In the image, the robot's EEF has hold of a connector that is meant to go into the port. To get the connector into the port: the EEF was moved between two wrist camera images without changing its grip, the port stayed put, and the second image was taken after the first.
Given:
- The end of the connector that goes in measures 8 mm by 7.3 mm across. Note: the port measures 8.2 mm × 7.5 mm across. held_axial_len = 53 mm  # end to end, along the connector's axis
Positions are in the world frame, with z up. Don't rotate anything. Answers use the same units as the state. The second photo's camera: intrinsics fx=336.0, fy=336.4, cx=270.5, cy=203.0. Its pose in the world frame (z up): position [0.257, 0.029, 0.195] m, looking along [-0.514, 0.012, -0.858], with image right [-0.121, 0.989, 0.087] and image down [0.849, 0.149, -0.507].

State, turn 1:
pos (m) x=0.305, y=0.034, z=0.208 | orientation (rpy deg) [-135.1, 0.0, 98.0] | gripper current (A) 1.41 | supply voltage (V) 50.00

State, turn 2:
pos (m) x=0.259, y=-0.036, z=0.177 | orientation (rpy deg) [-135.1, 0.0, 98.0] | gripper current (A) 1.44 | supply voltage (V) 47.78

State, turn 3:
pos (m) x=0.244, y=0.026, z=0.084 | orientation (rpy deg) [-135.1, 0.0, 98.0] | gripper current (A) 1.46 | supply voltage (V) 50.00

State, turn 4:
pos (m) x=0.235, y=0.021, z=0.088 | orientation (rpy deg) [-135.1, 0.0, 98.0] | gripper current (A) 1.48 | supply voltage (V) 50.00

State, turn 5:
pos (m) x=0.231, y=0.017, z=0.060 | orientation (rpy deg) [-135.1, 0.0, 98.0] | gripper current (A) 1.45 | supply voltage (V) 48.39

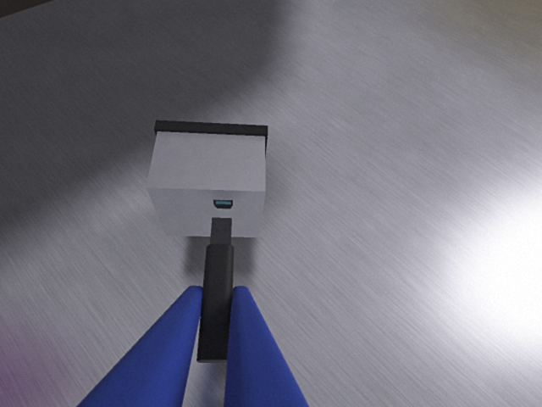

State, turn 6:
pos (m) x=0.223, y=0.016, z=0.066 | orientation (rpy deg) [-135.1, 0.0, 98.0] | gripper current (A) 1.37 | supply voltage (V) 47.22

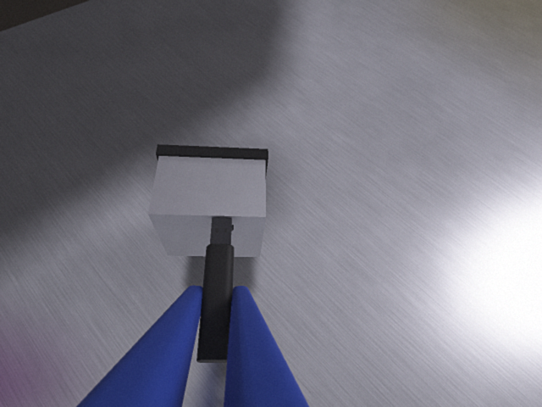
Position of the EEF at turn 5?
x=0.231, y=0.017, z=0.060

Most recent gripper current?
1.37 A
